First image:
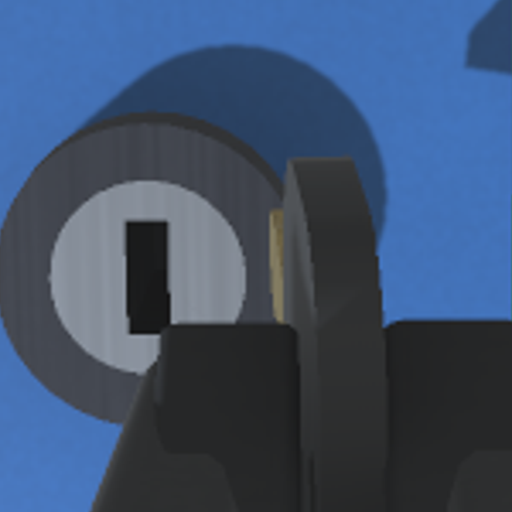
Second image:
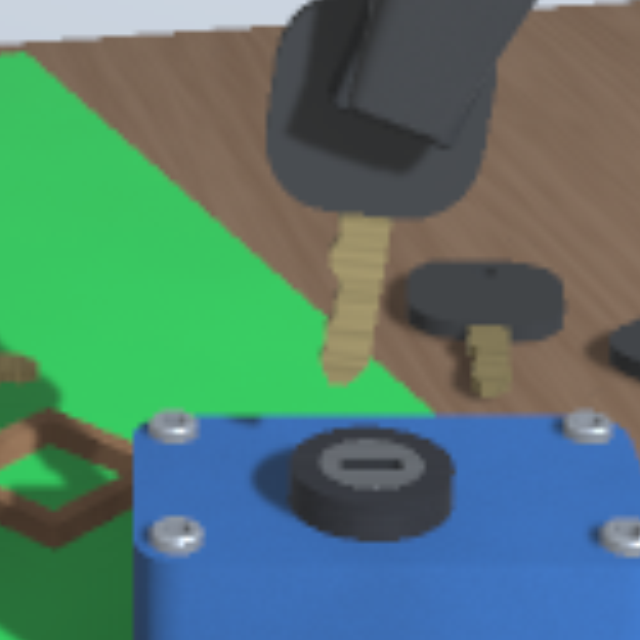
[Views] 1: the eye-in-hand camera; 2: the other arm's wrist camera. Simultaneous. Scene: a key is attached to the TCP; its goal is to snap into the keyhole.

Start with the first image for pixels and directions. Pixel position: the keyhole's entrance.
[147, 277]
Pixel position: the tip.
[287, 235]
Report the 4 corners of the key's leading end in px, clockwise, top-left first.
[268, 220], [304, 219], [304, 251], [269, 252]
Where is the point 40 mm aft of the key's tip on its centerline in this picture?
[338, 457]
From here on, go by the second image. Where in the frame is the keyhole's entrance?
[371, 464]
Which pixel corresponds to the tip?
[336, 382]
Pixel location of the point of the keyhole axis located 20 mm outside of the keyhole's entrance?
[379, 319]
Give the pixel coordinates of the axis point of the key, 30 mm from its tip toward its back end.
[371, 154]
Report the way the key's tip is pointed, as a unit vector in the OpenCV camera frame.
[-0.10, 0.92, 0.38]
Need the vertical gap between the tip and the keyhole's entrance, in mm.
6.7 mm
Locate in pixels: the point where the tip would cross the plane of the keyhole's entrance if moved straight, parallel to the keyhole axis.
[334, 429]
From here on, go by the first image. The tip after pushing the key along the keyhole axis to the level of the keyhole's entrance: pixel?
[290, 217]
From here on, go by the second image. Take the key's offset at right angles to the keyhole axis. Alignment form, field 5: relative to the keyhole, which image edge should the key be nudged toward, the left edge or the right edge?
Right edge
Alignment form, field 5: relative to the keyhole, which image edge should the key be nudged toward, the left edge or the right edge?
Right edge
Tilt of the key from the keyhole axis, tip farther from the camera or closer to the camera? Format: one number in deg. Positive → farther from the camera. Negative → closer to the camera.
-7
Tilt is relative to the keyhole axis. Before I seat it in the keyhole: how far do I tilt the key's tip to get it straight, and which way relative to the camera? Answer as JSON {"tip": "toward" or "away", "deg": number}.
{"tip": "away", "deg": 7}
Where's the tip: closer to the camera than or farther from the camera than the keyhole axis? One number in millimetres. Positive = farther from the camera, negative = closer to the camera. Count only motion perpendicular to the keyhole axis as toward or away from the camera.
9.2
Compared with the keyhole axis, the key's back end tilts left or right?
right
